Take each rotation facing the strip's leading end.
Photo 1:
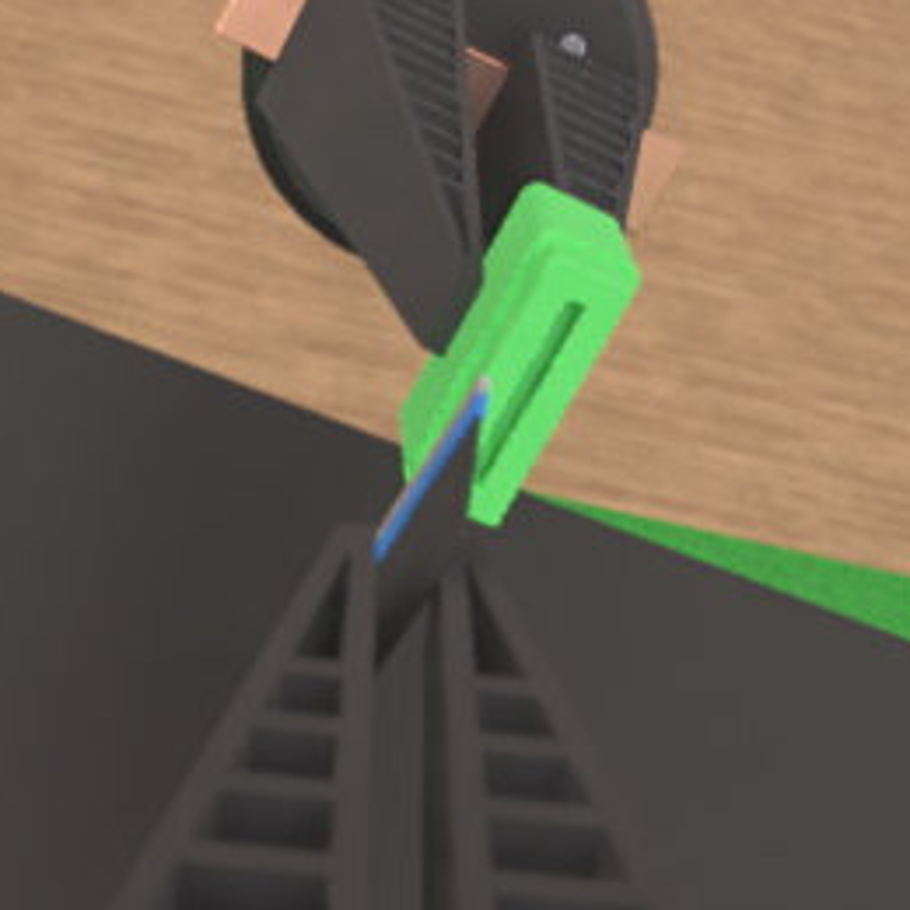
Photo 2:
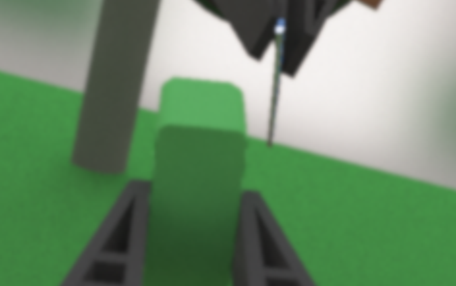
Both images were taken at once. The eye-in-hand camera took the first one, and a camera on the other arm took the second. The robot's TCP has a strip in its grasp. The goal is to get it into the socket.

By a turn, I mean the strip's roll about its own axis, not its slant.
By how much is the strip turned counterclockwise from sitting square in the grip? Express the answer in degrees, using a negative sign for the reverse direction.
24

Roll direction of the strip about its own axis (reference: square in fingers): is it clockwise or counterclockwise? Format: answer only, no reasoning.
counterclockwise
